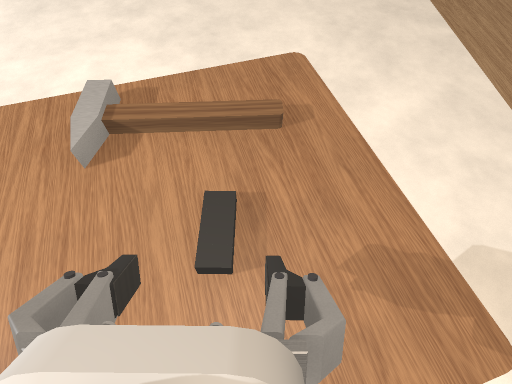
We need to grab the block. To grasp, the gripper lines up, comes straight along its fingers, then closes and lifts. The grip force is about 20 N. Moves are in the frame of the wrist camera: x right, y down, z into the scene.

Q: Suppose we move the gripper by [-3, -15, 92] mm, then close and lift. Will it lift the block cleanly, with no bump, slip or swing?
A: Yes.

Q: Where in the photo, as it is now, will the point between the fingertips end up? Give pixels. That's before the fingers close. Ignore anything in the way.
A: [218, 223]
